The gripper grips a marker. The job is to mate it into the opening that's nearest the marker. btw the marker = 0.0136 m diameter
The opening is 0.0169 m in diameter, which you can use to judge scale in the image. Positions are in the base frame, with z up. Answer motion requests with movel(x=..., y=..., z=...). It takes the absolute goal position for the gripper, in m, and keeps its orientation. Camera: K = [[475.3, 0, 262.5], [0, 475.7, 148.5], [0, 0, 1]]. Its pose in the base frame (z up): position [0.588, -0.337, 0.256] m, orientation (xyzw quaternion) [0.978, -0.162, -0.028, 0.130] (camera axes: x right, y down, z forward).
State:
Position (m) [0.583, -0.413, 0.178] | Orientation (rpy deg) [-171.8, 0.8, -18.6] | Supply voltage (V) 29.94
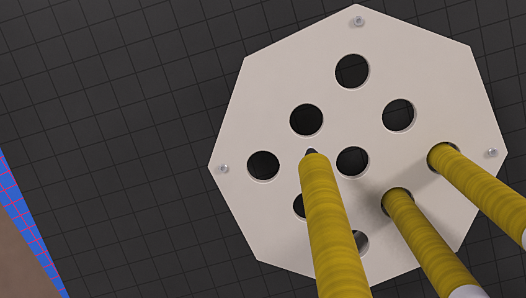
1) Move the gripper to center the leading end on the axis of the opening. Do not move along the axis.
movel(x=0.586, y=-0.406, z=0.178)
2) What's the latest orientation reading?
[-171.8, 0.8, -18.6]
